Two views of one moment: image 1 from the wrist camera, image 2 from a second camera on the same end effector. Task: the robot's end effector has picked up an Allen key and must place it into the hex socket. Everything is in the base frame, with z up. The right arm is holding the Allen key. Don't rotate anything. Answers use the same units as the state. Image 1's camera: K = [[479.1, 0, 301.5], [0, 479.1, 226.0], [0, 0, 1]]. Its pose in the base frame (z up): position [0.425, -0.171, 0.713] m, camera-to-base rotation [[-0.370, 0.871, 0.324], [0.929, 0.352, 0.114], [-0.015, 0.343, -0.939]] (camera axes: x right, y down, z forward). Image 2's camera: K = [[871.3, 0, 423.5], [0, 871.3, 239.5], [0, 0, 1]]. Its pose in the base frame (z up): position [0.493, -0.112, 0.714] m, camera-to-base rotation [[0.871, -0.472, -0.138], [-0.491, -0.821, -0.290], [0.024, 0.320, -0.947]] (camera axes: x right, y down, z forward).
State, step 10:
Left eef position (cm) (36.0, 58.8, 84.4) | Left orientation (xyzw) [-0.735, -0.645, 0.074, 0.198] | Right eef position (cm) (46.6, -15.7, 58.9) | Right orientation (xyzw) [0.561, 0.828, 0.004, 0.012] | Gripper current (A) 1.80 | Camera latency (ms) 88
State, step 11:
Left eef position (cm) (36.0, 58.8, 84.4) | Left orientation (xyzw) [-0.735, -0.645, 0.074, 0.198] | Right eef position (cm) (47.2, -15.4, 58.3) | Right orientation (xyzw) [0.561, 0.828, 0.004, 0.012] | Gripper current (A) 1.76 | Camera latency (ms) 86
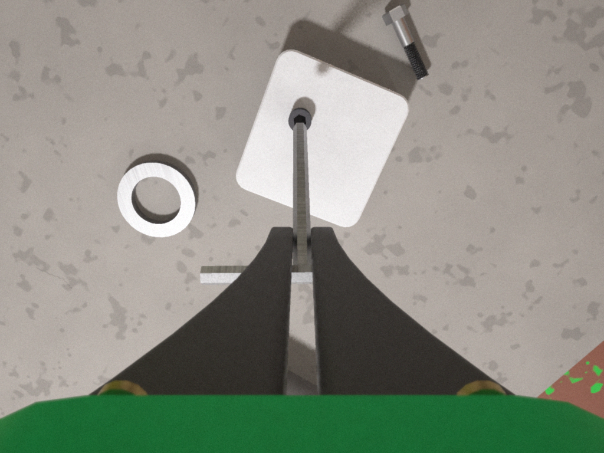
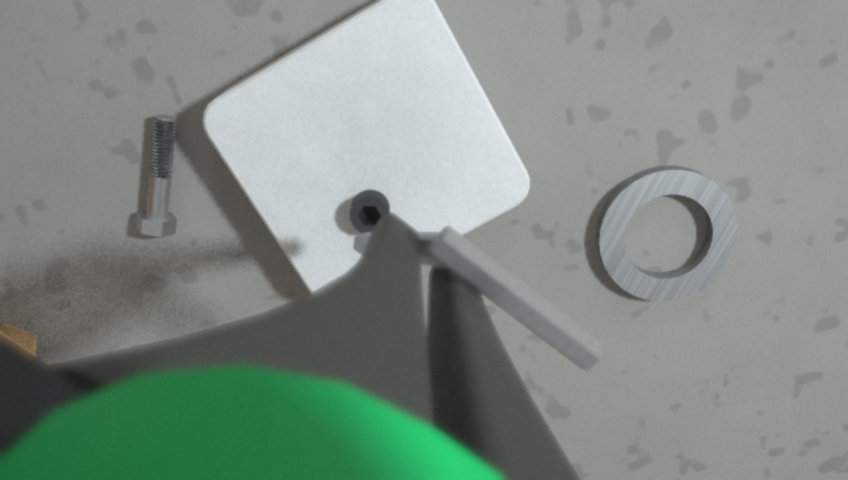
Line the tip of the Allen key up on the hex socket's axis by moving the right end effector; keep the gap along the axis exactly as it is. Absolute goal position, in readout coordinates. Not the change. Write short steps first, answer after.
Now at (47.2, -15.4, 58.3)
Move by (0.1, 0.0, 0.0)
x: 47.2 + 0.1 = 47.3
y: -15.4 + 0.0 = -15.4
z: 58.3 + 0.0 = 58.3
Final answer: (47.3, -15.4, 58.3)
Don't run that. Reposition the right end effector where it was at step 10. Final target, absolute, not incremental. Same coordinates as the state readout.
(46.6, -15.7, 58.9)
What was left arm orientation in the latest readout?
[-0.735, -0.645, 0.074, 0.198]
